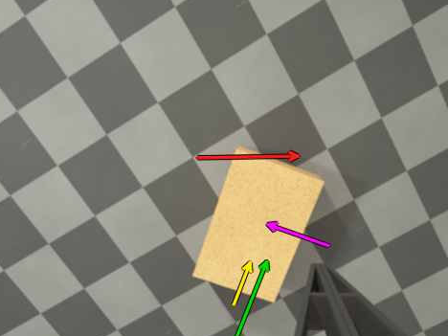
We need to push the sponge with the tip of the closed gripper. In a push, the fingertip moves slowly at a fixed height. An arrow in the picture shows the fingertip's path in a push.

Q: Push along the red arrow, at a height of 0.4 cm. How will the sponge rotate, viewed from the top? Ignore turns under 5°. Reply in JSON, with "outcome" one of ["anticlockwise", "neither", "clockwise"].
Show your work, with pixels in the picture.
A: The push goes from (198, 157) to (297, 156).
In the picture, it goes mostly right.
The center of mass is at (256, 224).
The push's line passes above the center of mass.
Pushing right, above the center of mass, turns it clockwise.
Answer: {"outcome": "clockwise"}
